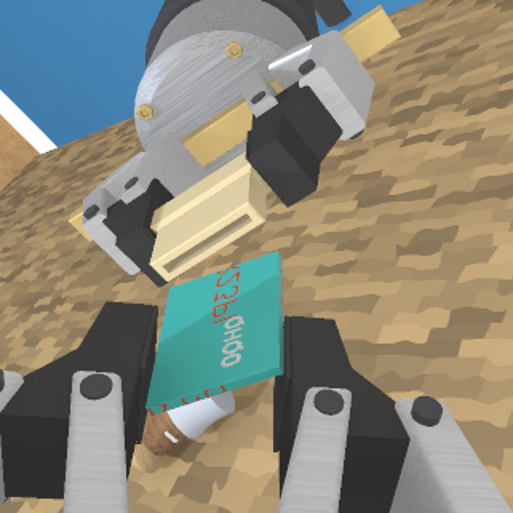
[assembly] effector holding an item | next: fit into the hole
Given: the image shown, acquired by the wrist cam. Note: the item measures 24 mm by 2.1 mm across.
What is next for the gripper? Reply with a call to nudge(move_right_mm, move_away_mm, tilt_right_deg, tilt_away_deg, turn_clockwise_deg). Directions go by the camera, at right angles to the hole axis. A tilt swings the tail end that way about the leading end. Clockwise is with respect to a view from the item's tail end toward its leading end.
nudge(-4.7, 5.4, 0, 0, -14)
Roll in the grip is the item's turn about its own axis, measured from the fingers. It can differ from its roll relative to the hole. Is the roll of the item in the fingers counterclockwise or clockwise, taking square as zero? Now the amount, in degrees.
29 deg counterclockwise
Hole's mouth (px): (206, 243)
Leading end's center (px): (225, 272)
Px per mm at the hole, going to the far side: 3.6
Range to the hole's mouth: 16.7 cm
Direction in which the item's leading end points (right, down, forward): [-0.05, -0.45, 0.89]
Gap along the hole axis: 1.69 cm
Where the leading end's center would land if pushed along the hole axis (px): (230, 226)
